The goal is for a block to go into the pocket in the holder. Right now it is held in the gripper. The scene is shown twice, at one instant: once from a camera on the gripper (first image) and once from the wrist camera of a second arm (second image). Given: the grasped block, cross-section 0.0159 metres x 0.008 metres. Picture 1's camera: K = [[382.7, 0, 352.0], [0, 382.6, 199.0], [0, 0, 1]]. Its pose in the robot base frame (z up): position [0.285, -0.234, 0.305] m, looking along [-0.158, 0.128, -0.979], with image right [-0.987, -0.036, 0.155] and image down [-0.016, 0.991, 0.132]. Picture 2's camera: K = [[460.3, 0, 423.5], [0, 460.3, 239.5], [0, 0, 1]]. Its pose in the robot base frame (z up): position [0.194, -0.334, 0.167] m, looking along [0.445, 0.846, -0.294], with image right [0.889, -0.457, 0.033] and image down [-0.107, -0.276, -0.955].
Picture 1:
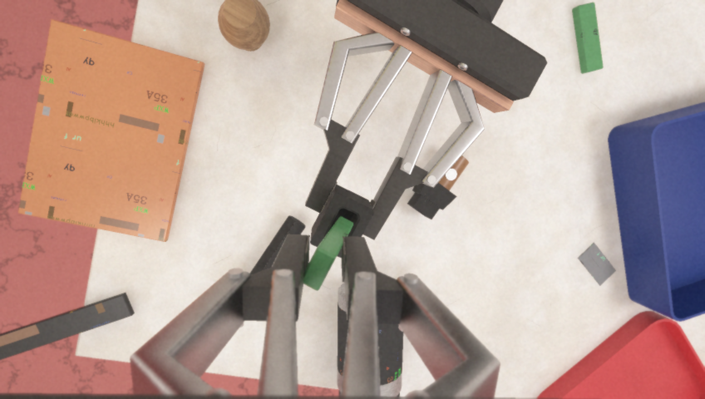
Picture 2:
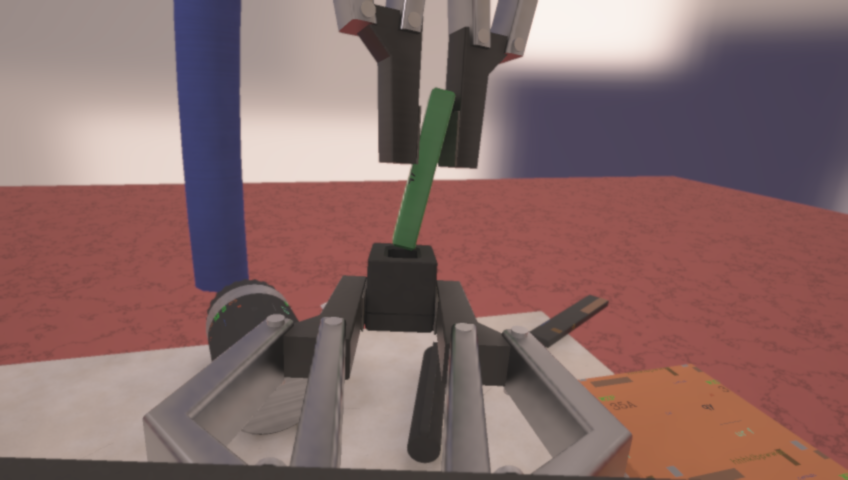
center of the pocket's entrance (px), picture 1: [342, 227]
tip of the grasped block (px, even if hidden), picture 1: [340, 232]
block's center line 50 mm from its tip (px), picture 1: [319, 266]
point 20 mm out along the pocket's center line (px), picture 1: [344, 240]
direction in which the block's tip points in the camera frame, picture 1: [0.13, -0.17, 0.98]
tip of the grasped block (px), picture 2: [402, 245]
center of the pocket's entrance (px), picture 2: [402, 251]
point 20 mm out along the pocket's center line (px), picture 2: [405, 194]
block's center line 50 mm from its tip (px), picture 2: [439, 105]
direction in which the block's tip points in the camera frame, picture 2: [-0.26, 0.96, 0.12]
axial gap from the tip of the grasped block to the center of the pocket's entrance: 2 mm
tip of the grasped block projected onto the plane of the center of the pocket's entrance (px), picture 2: [402, 250]
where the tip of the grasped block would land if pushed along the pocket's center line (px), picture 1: [340, 231]

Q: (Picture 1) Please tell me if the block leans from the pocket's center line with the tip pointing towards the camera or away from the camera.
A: away

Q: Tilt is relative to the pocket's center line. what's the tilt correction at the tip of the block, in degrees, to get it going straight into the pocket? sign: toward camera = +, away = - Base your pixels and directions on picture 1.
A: +4°

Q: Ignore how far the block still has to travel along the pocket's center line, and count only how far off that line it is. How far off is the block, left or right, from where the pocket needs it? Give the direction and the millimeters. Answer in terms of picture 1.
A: 1 mm left

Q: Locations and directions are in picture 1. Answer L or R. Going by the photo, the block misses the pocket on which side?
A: L

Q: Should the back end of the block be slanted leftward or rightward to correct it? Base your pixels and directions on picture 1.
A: It should be slanted rightward.

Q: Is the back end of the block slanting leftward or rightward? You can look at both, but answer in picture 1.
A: It slants leftward.

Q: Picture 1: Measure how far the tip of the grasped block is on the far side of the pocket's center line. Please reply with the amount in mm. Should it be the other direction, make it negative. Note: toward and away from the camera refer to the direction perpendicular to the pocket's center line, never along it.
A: 2

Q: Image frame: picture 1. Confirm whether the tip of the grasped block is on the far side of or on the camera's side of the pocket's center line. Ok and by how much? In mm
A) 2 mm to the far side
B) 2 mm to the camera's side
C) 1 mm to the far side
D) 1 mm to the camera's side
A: A

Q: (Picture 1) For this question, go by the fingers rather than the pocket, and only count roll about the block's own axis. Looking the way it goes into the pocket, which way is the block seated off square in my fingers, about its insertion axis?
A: Clockwise
